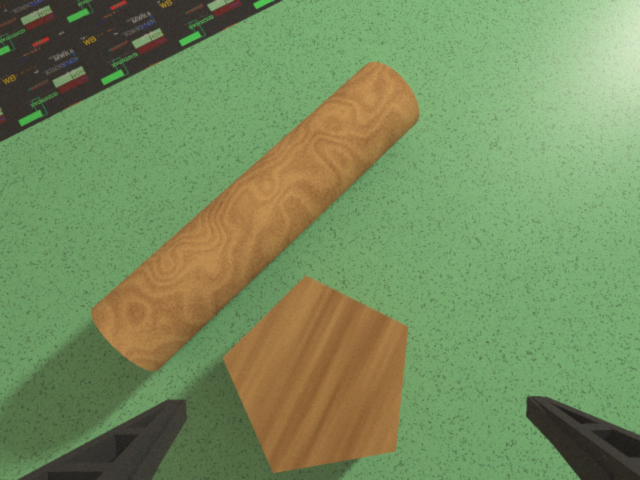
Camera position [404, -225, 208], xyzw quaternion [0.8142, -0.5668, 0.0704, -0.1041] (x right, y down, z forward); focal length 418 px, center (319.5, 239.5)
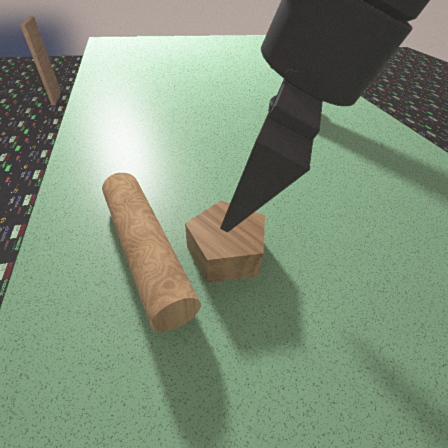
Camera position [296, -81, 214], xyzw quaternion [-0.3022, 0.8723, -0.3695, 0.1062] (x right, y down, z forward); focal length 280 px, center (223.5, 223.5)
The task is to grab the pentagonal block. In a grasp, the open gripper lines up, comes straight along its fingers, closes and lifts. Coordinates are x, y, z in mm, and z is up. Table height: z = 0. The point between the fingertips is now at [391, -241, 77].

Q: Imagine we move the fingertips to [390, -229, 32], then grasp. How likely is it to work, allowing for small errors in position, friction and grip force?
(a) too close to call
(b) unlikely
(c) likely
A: a

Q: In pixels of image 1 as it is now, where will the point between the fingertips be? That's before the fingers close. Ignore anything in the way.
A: [317, 382]
